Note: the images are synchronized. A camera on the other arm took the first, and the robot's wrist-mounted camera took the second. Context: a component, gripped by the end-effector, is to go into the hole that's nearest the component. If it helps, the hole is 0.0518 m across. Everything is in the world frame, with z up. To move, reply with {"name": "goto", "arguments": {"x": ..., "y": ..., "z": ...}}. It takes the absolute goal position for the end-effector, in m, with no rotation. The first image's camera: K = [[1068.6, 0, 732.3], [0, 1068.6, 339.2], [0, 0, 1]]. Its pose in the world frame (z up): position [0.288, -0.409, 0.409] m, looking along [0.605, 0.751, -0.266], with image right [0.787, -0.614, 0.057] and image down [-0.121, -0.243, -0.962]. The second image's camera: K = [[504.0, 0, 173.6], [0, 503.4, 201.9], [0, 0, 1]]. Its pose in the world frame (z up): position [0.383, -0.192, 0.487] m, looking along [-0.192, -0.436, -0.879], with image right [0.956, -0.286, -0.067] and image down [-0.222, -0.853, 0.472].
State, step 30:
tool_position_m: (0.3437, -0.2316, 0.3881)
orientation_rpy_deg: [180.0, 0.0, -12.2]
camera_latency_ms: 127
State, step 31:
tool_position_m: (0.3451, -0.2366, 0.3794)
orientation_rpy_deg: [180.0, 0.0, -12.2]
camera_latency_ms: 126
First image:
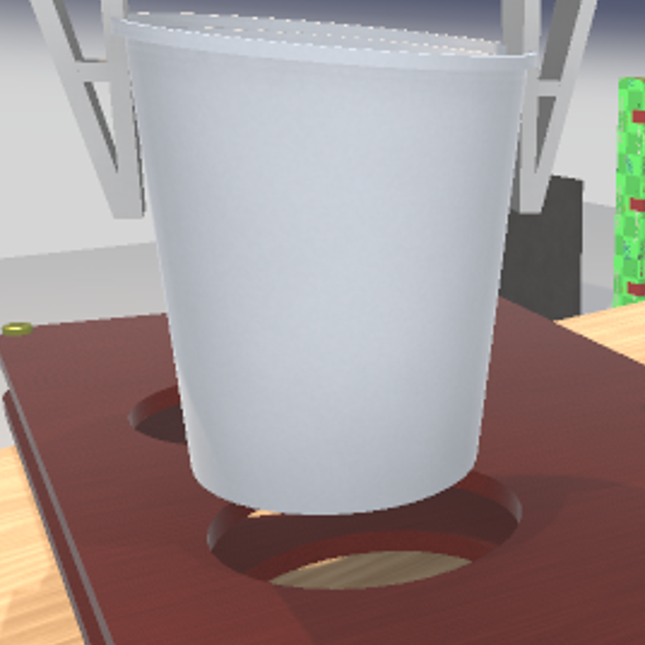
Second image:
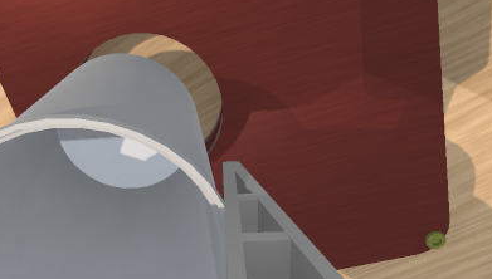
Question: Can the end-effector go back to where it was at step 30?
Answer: {"name": "goto", "arguments": {"x": 0.3437, "y": -0.2316, "z": 0.3881}}
